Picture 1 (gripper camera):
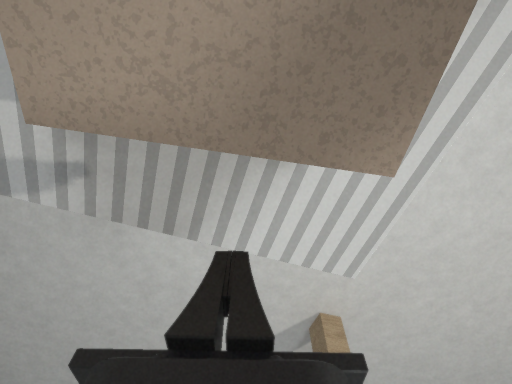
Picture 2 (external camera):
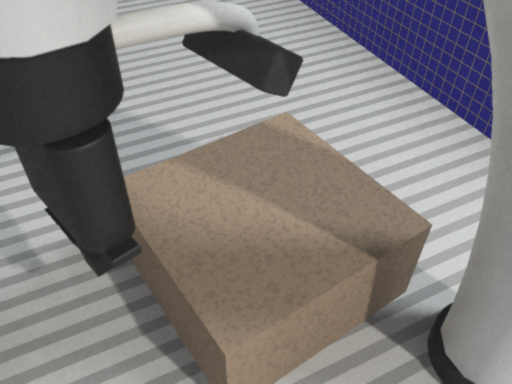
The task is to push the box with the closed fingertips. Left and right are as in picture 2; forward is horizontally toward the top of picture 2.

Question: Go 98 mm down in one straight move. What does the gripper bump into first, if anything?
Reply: Nothing
